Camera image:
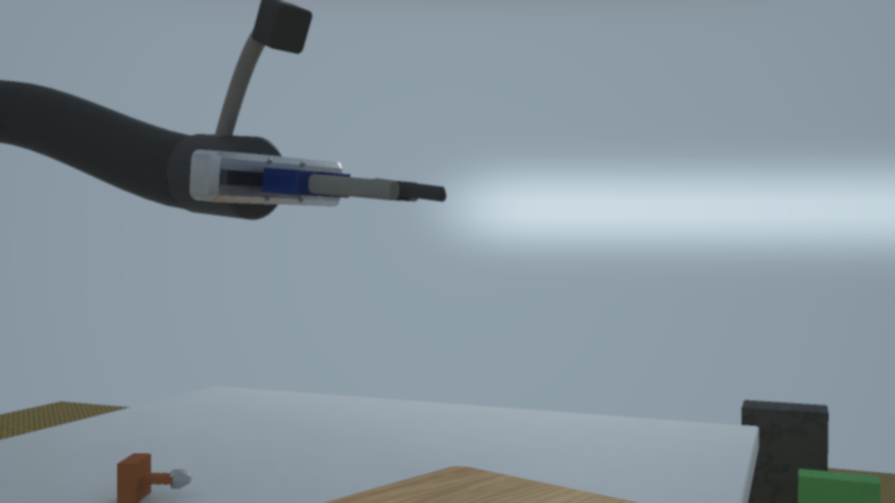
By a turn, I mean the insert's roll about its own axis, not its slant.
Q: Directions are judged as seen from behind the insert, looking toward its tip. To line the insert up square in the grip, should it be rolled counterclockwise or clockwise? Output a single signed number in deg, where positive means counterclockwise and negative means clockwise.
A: 29

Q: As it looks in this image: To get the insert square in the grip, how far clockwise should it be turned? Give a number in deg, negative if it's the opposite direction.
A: 29

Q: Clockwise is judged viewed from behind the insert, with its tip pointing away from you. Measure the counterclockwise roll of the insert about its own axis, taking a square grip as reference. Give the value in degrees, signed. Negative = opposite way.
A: -29
